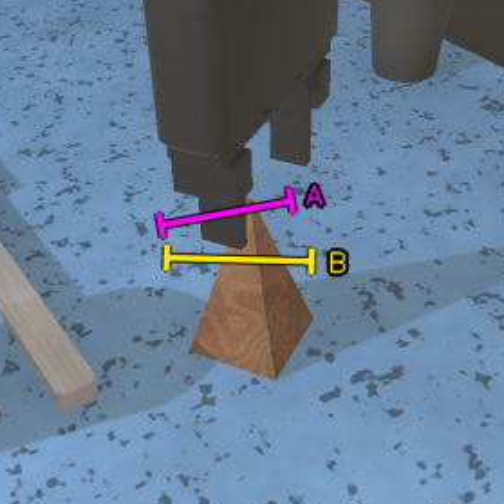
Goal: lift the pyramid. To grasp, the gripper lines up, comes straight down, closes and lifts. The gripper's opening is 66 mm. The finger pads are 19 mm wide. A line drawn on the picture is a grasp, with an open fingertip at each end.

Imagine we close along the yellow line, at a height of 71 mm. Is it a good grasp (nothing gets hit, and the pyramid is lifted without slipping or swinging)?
No
